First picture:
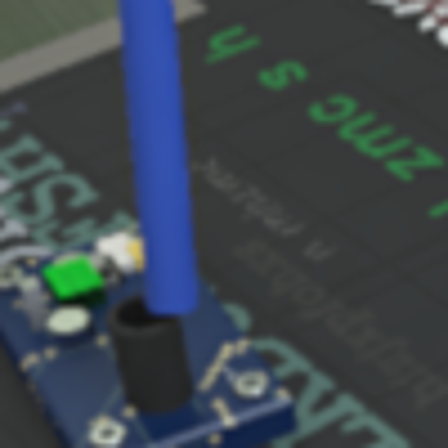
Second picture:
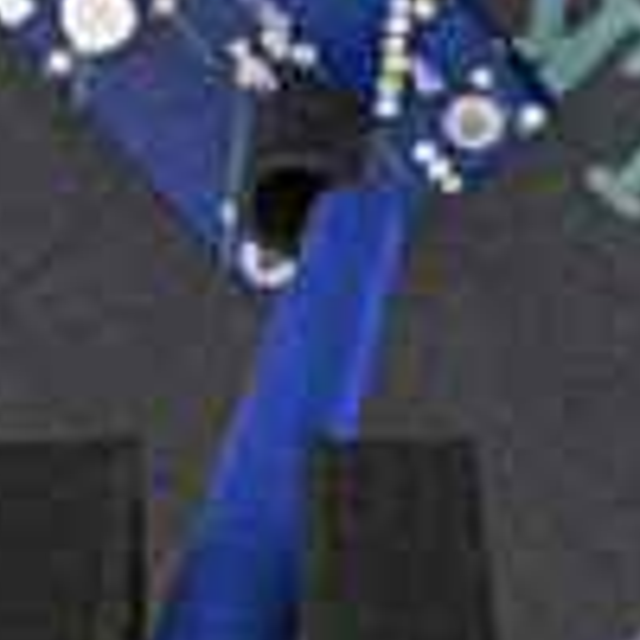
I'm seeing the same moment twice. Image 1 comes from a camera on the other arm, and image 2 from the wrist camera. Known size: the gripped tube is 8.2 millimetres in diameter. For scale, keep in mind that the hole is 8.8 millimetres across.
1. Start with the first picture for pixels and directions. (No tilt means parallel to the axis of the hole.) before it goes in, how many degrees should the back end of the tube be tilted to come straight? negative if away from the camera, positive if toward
+12.0°
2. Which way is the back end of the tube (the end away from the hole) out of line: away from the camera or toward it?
Away from the camera
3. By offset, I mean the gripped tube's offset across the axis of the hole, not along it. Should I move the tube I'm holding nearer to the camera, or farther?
I should move it farther.
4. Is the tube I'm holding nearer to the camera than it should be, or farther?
It's nearer than it should be.
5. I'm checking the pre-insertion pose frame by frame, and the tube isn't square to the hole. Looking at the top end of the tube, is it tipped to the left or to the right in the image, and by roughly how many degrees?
To the right, about 6.1°
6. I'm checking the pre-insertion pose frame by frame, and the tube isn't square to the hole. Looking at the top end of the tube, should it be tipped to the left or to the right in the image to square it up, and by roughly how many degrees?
To the left, about 6.1°
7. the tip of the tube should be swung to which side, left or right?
right
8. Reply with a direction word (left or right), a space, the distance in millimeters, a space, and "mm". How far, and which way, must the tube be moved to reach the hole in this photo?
left 5.1 mm
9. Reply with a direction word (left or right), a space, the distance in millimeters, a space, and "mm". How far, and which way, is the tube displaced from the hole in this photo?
right 5.1 mm
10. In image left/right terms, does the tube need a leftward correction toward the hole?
Yes
